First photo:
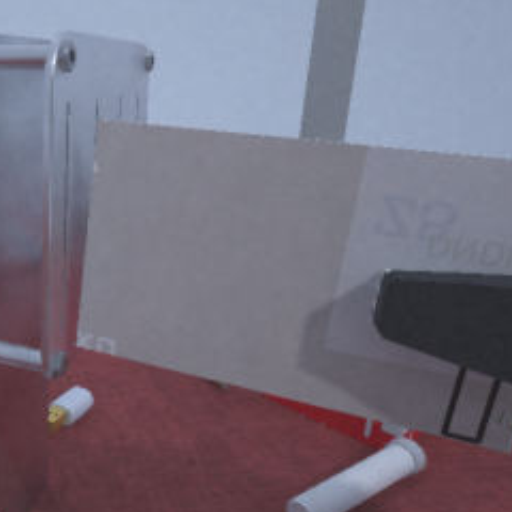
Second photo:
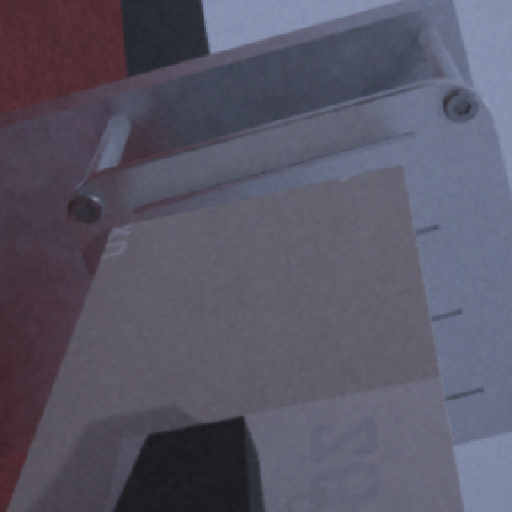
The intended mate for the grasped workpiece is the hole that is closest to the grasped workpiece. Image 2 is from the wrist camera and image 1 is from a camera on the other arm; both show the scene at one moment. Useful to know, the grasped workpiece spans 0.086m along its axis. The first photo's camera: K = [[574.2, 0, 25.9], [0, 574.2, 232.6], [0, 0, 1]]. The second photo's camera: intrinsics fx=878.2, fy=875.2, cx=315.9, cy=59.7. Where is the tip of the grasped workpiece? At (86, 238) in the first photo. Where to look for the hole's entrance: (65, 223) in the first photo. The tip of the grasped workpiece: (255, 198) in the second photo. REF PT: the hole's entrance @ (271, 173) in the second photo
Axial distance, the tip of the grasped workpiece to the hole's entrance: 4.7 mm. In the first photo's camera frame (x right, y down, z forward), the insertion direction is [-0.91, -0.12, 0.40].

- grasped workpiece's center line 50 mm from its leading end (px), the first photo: (328, 280)
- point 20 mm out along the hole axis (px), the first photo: (152, 234)
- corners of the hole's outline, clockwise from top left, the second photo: (135, 207), (407, 132), (409, 138), (137, 212)
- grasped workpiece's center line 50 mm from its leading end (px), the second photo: (230, 410)
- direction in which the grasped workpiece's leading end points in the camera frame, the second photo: [0.00, -0.40, 0.92]
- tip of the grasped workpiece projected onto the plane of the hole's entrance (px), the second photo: (256, 185)
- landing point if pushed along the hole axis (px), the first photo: (67, 236)
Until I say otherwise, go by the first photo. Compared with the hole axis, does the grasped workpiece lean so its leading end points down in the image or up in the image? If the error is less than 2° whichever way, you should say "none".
up
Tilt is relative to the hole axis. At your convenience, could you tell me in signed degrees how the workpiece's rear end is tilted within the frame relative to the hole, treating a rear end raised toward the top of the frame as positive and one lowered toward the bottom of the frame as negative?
-2.6°
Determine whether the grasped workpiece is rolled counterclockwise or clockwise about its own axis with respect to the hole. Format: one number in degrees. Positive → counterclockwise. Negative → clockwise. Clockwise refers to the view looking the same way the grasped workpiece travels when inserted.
-1.5
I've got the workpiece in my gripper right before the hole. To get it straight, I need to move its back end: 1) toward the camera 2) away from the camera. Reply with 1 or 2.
1
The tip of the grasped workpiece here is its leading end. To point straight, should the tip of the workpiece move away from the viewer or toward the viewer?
away
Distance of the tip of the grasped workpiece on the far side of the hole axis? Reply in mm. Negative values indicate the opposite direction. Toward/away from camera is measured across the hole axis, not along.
+3
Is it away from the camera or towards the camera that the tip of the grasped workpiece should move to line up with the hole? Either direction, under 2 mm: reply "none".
towards
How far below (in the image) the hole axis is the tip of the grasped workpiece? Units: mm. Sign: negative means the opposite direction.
+3
